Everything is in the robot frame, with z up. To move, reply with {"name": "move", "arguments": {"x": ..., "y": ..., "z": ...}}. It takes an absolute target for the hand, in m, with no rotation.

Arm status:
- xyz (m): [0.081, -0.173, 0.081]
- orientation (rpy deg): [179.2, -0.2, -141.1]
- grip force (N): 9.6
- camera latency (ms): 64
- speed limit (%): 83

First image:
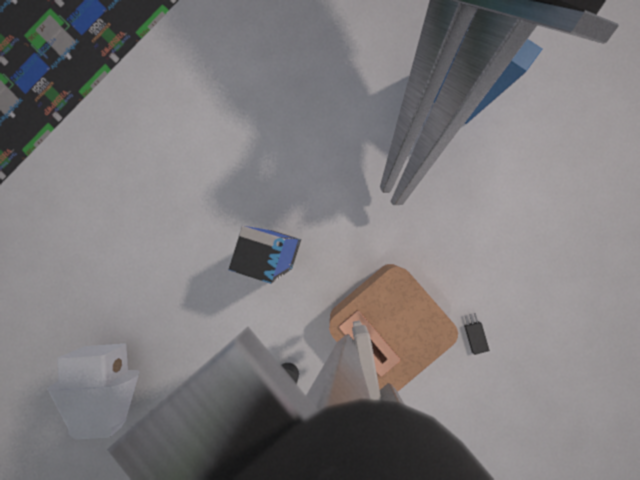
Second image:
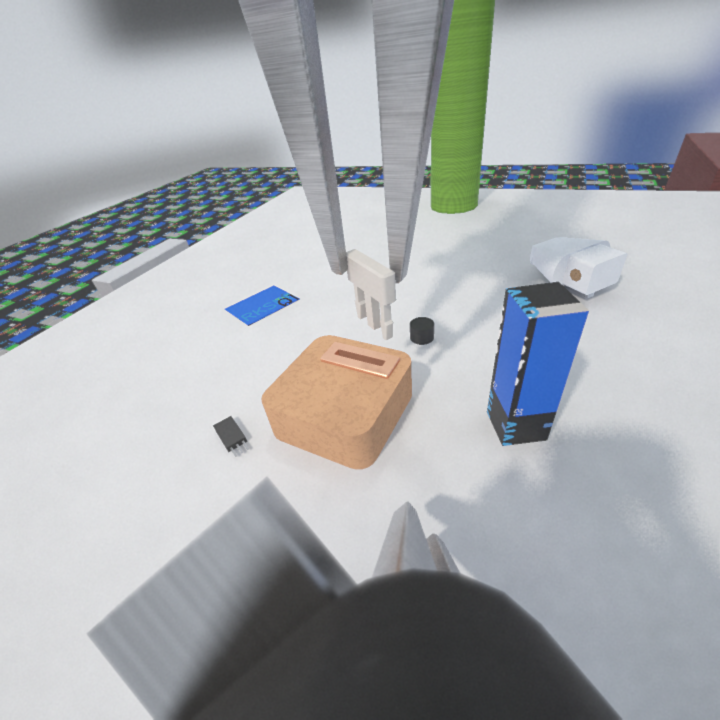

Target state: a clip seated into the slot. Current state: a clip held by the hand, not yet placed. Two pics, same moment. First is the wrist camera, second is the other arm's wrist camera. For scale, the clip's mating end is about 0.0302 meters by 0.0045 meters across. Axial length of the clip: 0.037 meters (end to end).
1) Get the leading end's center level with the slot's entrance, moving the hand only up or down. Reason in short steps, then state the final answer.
Now at [0.081, -0.173, 0.081]
Move by [0.000, 0.000, -0.023]
x: 0.081 + 0.000 = 0.081
y: -0.173 + 0.000 = -0.173
z: 0.081 - 0.023 = 0.058
Answer: {"name": "move", "arguments": {"x": 0.081, "y": -0.173, "z": 0.058}}
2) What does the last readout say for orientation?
[179.2, -0.2, -141.1]
